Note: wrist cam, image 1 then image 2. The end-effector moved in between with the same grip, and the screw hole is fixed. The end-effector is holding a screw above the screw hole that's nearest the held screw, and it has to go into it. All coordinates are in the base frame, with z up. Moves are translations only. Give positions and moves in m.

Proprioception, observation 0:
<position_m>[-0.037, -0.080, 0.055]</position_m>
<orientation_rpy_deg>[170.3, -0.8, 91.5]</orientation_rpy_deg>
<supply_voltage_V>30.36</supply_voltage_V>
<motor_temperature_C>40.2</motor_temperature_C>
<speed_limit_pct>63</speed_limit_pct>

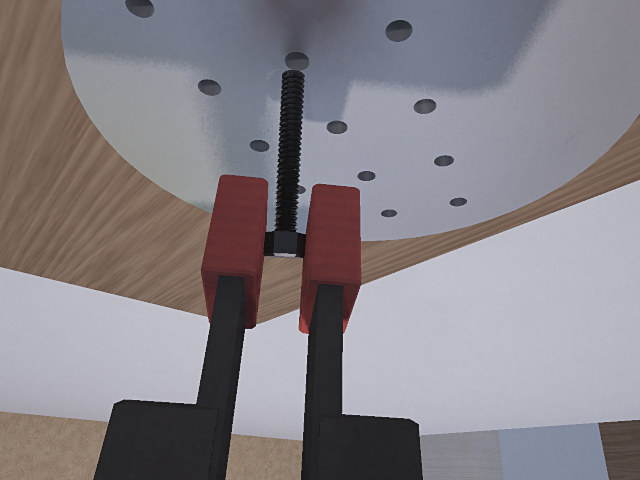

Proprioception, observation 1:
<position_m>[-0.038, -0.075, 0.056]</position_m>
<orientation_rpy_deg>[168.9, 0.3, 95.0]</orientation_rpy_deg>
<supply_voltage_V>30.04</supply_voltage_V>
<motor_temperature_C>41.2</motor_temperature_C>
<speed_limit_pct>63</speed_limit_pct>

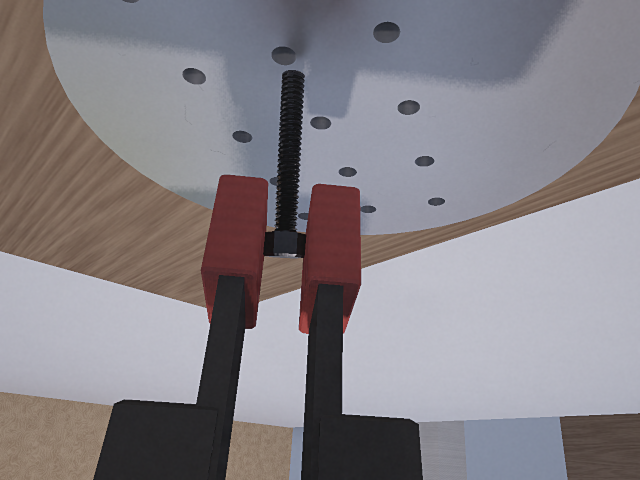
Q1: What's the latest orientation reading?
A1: [168.9, 0.3, 95.0]
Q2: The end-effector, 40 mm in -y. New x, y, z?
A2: [-0.038, -0.115, 0.056]
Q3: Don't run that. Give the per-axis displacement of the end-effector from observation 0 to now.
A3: [-0.001, 0.005, 0.001]
